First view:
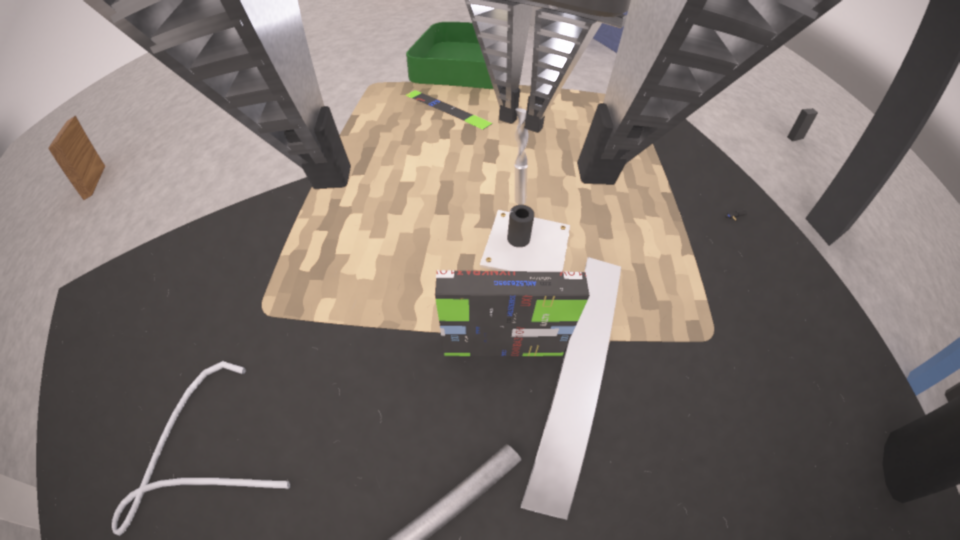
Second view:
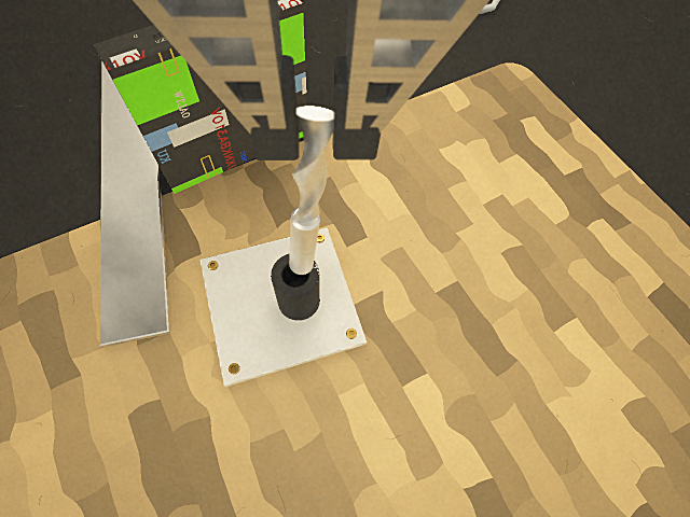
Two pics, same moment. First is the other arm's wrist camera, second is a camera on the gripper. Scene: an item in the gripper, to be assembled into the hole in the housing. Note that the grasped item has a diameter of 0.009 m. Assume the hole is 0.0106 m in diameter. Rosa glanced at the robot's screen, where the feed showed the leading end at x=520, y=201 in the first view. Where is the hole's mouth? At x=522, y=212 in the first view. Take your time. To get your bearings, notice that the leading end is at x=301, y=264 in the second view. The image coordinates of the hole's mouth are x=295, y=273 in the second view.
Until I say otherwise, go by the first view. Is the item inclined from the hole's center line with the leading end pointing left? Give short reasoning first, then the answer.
Leading end at x=520, y=201
50 mm back along its center line: x=521, y=144
If it were straight, that would be at x=527, y=146
The difference has a component of 6.1 px left
At about 1.54 px/mm, that's 6.1 / 1.54 = 4.0 mm
Its top leans asin(4.0 / 50) = 5° that way, so its leading end points right
Final answer: no
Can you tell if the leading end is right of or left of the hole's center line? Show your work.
Leading end at x=520, y=201, hole at x=522, y=212
Gap along the axis ≈ 10.0 mm
Pushed straight in, it lands at x=519, y=210
Its miss has a component of 3.1 px left
Scale that way ≈ 1.33 px/mm
Offset = 3.1 / 1.33 = 2.3 mm
Final answer: left
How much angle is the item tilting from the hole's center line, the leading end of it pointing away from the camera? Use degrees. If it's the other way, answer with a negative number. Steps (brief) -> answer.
If it were straight, the item would be seen about 46° from end-on
It's seen about 48° from end-on
Its top leans 48 - 46 = 2° away from the camera, so its leading end points toward the camera
Final answer: -2
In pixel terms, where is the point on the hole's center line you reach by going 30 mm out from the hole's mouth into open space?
x=526, y=183
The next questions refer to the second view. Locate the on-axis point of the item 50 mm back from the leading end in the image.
x=308, y=185
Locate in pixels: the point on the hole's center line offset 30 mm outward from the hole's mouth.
x=290, y=236
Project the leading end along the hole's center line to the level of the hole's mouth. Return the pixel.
x=302, y=275
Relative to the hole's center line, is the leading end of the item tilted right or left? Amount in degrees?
left, 5°
